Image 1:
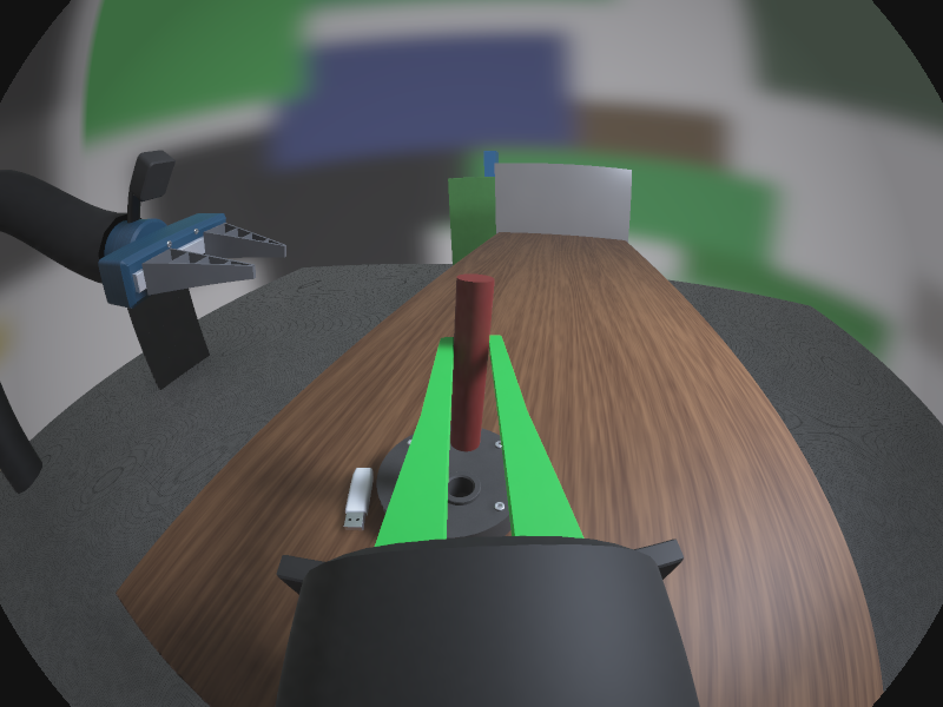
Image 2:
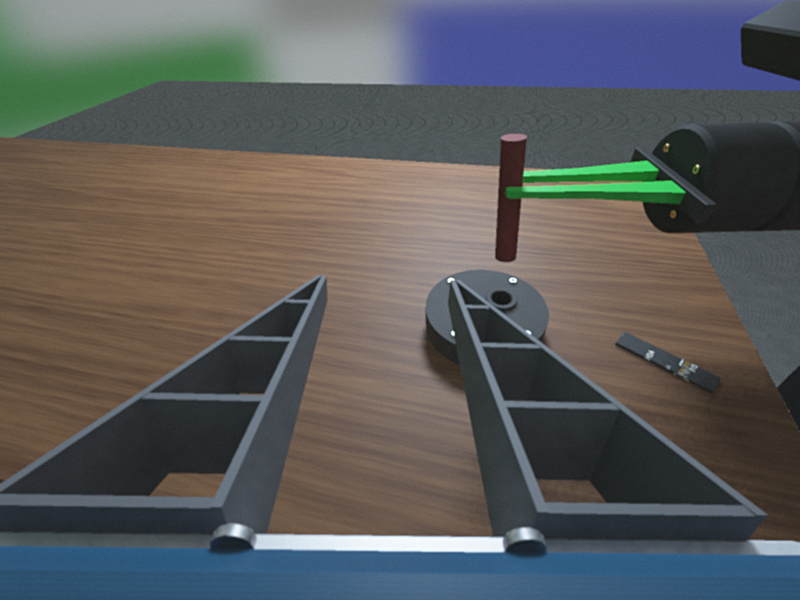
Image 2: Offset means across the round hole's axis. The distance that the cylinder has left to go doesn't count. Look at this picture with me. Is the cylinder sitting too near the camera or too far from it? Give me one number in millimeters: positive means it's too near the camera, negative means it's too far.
-4.4 mm
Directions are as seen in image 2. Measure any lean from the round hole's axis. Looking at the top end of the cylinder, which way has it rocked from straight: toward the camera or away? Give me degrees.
Away from the camera, 4.3°
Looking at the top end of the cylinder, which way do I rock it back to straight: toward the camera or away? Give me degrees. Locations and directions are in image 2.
Toward the camera, 4.3°
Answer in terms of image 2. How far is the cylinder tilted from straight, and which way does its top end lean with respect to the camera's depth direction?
4.3 degrees, top end away from the camera
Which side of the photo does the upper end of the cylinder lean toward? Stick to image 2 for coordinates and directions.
The left.
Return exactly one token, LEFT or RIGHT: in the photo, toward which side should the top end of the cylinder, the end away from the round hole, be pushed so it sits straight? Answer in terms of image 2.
RIGHT
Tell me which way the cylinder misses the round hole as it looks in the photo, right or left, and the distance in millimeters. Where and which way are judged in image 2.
Left, 2.1 millimeters
